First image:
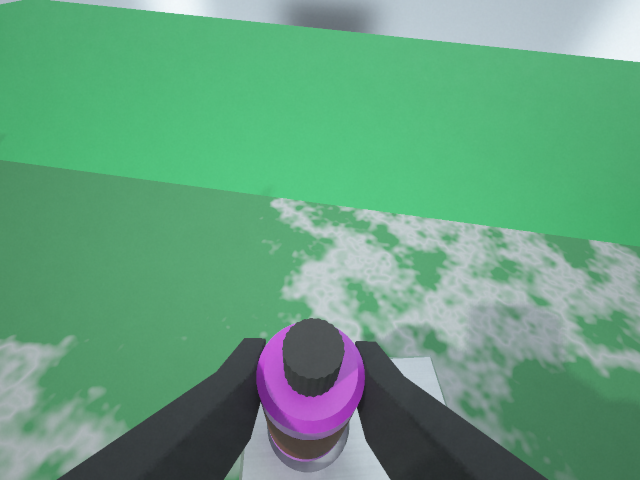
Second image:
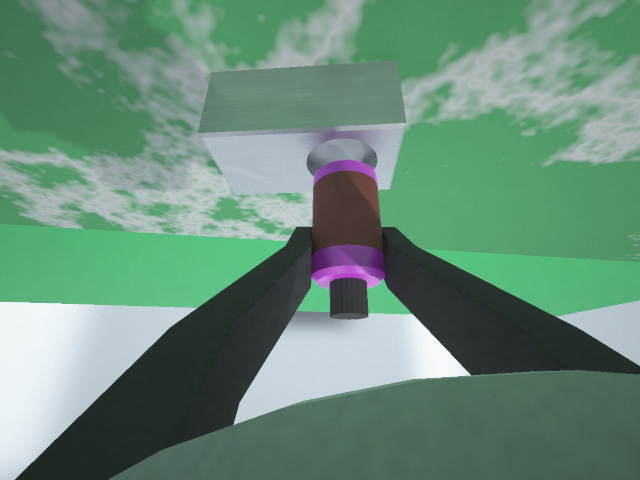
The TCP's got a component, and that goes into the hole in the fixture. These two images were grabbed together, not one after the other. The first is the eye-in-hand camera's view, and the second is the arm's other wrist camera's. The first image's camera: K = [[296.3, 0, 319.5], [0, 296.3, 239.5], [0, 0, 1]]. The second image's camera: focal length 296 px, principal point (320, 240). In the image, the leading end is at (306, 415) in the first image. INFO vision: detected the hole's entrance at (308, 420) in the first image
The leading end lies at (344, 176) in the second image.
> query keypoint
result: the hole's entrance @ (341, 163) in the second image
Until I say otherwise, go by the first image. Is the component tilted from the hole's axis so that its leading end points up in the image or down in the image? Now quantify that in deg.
0°
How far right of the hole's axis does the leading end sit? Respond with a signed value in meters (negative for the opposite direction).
-0.001
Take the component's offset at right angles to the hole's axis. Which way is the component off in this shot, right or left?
It's off to the left.
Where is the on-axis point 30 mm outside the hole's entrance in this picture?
(311, 396)
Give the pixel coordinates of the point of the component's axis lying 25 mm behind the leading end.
(308, 394)
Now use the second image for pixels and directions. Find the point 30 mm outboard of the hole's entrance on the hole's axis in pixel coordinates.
(343, 225)
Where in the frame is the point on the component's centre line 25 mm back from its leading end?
(346, 229)
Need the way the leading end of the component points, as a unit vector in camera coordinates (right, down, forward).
[0.01, -0.91, 0.41]
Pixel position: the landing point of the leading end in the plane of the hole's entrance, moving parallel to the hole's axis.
(344, 163)
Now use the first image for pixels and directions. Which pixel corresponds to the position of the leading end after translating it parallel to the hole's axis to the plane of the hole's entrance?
(305, 420)
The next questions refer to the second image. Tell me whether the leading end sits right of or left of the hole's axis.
right
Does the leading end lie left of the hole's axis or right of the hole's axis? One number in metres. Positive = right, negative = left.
+0.001
